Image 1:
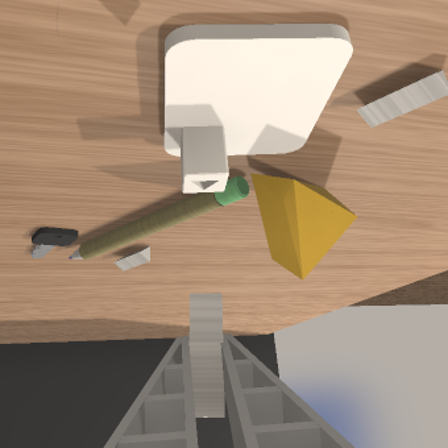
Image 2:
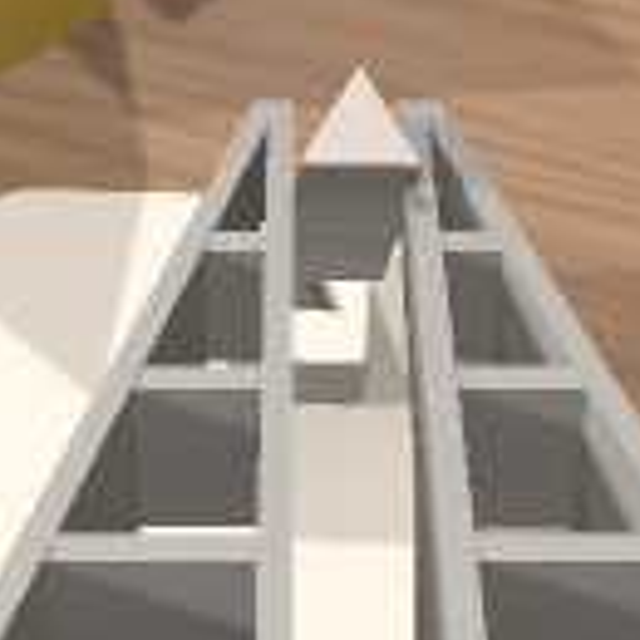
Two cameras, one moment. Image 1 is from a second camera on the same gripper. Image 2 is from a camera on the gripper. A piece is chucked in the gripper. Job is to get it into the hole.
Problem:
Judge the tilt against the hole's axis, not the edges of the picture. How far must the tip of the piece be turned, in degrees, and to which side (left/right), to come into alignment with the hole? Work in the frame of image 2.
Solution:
4 degrees, right
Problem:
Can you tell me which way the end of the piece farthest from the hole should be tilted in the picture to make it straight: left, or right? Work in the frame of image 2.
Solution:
Left
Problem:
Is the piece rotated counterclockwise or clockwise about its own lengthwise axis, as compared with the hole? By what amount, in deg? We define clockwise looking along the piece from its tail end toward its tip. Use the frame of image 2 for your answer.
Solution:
counterclockwise, 2°
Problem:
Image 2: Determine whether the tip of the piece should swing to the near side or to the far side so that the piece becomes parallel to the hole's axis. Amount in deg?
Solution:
near side, 1°
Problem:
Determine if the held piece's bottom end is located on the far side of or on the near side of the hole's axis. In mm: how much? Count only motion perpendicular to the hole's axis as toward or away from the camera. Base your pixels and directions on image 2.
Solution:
near side, 8.4 mm
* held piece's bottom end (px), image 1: (205, 295)
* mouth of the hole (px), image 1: (204, 184)
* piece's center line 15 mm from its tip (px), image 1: (205, 353)
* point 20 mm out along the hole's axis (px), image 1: (209, 242)
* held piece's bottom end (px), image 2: (330, 251)
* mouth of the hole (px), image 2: (298, 284)
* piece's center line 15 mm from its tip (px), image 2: (344, 194)
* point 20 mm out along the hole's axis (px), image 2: (299, 223)
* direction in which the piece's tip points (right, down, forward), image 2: [-0.06, 0.46, 0.89]
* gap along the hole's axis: 37.3 mm
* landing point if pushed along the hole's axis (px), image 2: (324, 362)
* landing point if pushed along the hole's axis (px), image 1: (197, 174)
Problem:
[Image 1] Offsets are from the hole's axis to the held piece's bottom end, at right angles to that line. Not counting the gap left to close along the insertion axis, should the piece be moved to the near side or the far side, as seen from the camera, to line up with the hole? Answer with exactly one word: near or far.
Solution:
far
